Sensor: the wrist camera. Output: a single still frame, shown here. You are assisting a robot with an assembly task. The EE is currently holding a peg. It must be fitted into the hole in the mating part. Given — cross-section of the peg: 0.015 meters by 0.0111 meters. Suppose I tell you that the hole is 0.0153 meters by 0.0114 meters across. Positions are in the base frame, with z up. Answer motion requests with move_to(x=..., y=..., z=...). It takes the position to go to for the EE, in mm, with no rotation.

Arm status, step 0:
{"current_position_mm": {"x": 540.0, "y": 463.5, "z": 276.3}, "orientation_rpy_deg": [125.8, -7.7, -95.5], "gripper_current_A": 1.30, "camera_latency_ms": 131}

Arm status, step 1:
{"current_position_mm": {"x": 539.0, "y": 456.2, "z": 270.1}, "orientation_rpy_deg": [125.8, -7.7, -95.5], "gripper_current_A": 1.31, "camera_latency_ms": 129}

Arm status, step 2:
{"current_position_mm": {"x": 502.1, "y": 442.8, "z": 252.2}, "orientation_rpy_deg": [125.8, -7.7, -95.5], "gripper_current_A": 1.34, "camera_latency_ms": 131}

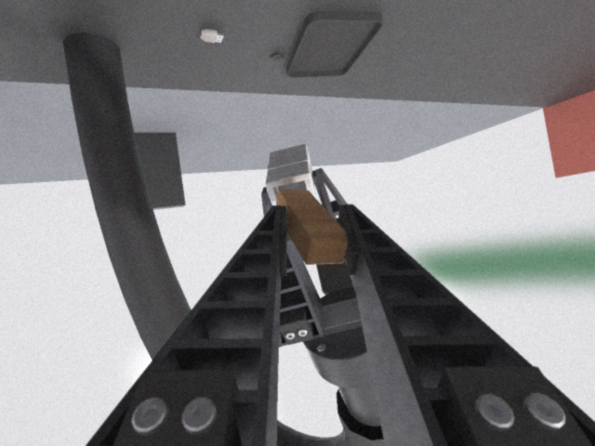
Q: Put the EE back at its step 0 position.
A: move_to(x=540.0, y=463.5, z=276.3)
